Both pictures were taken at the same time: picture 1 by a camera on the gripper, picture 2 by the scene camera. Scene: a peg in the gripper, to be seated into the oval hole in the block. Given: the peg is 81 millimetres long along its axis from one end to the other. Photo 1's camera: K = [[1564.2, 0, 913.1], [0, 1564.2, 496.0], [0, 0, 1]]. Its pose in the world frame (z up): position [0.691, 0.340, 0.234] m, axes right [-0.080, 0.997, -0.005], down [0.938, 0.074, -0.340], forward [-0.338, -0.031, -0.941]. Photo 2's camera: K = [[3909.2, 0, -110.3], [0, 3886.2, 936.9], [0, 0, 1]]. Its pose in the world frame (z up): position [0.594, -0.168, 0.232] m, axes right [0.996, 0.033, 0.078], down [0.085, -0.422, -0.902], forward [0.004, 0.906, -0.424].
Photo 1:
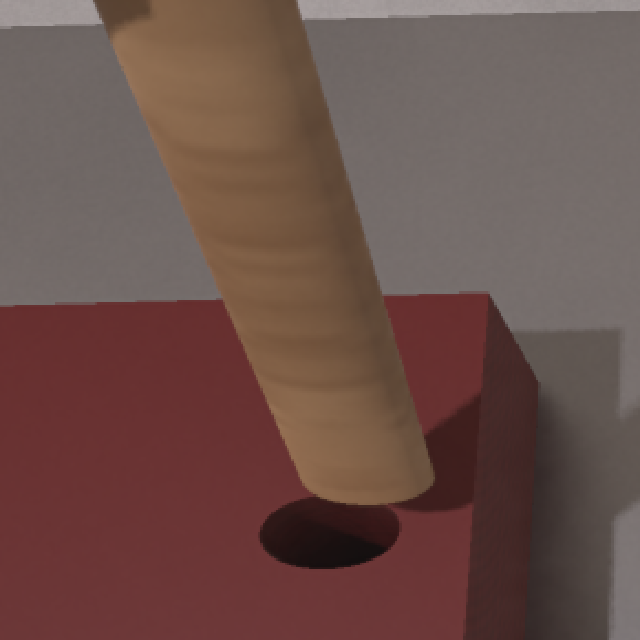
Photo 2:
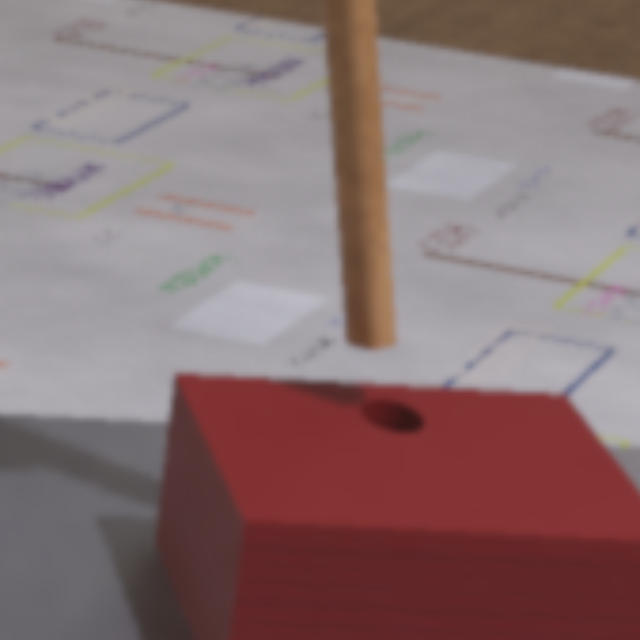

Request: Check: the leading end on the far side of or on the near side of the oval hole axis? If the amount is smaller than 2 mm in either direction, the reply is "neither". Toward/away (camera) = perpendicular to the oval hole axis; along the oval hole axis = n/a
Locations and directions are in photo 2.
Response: far side
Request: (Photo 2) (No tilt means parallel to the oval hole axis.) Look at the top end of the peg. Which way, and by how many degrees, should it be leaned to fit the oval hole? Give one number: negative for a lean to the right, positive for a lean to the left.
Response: -11.4°
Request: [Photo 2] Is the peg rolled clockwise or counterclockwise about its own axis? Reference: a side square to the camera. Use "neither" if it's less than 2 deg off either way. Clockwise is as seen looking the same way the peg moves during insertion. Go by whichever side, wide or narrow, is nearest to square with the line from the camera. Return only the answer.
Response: counterclockwise
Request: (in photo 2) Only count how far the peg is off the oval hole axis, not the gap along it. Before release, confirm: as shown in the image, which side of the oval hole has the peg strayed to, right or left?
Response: Left
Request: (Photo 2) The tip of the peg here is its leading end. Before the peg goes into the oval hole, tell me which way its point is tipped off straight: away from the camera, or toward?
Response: Toward
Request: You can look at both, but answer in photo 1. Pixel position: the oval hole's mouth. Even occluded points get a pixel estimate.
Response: (330, 531)
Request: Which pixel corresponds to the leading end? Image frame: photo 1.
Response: (368, 476)
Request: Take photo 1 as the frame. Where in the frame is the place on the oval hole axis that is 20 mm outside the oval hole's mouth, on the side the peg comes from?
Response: (242, 452)
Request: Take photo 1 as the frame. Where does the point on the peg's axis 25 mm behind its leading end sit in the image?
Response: (306, 307)
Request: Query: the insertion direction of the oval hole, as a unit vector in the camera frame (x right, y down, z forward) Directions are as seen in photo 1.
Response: [0.00, 0.34, 0.94]
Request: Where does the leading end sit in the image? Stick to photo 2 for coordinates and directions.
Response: (371, 341)
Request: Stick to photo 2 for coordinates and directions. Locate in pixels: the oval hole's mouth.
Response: (392, 415)
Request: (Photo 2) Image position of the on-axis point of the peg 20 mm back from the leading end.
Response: (359, 173)
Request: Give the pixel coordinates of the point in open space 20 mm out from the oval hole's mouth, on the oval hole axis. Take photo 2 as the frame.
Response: (415, 252)
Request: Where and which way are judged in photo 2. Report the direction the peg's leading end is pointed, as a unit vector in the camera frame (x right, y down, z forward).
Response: [0.11, 0.94, 0.32]
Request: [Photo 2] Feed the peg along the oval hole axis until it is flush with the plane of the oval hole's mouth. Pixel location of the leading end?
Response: (363, 400)
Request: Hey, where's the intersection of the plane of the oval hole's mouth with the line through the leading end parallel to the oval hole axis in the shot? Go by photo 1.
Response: (394, 504)
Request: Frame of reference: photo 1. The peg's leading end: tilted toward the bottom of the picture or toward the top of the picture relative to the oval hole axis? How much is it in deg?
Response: 10.2 deg down
